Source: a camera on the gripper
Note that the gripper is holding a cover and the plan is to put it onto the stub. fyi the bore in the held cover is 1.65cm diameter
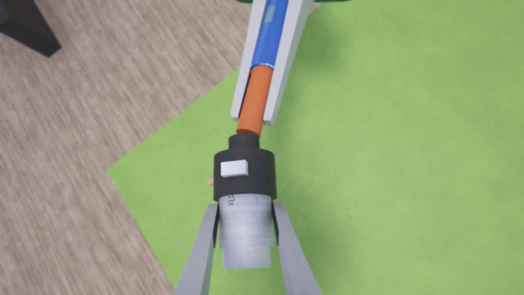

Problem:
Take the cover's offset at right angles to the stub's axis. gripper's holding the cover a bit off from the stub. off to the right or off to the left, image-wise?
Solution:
to the left
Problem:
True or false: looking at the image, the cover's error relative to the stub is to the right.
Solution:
False
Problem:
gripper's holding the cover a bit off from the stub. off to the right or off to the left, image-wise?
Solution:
to the left
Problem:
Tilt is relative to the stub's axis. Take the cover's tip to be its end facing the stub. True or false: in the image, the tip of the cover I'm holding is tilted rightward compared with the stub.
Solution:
False
